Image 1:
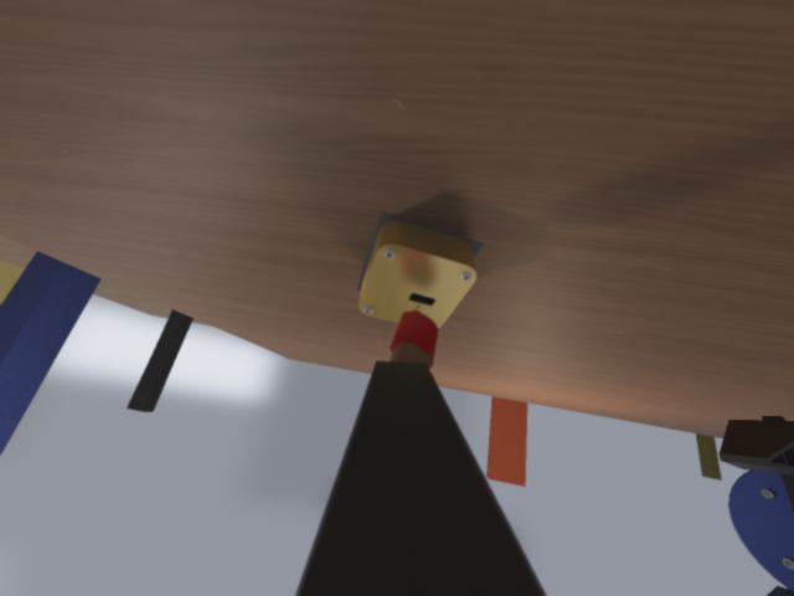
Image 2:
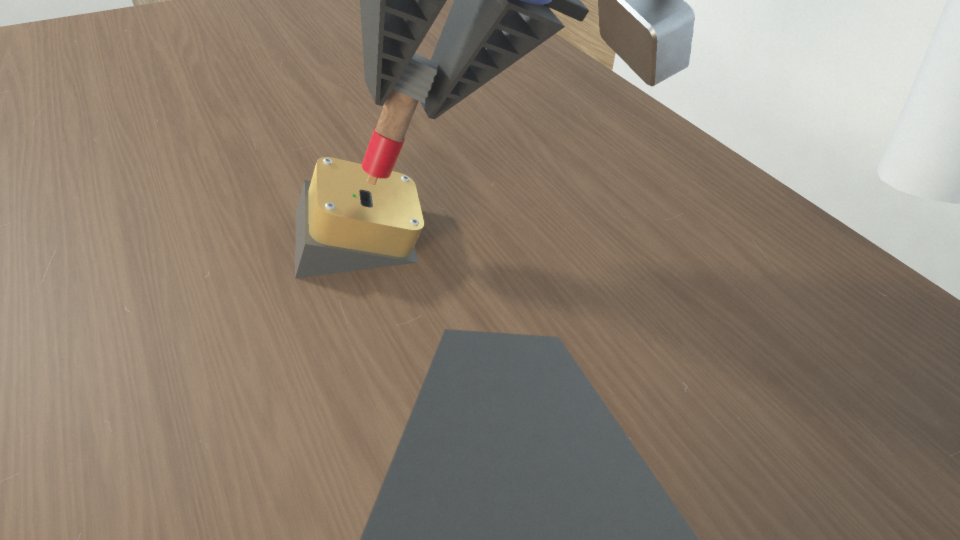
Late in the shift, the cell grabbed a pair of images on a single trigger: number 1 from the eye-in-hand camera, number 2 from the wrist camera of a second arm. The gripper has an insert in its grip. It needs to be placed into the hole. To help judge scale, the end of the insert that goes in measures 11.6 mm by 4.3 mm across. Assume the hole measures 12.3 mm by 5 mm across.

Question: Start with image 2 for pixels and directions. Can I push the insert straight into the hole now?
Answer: Not yet. Tilt the insert's back end 12.3° toward the camera, pivoting on its tip. Roll it 17.6° counterclockwise, as seen from its back end. Then push it straight in.

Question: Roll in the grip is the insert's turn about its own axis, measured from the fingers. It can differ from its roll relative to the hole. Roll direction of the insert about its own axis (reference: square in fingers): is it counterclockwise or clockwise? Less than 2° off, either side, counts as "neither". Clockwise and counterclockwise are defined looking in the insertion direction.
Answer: clockwise
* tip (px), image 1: (421, 317)
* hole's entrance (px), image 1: (422, 299)
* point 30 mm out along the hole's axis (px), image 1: (421, 351)
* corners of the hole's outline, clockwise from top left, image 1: (412, 293), (435, 299), (431, 305), (408, 299)
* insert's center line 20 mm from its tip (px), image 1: (413, 348)
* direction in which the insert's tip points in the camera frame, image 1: [0.23, -0.63, 0.74]
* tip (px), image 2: (372, 180)
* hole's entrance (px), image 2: (366, 198)
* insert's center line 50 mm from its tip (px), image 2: (410, 79)
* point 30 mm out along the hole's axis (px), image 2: (384, 146)
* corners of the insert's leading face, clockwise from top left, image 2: (369, 174), (377, 178), (374, 185), (366, 182)
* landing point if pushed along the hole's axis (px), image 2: (365, 198)
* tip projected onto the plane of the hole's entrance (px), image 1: (421, 299)

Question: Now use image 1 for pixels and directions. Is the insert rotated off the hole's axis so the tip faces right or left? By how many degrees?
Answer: right, 9.2°

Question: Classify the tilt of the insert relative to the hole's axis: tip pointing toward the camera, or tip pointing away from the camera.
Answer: away

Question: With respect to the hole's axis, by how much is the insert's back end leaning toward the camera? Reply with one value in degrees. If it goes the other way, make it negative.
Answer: 8.3

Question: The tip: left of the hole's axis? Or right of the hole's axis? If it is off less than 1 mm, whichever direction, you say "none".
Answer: none
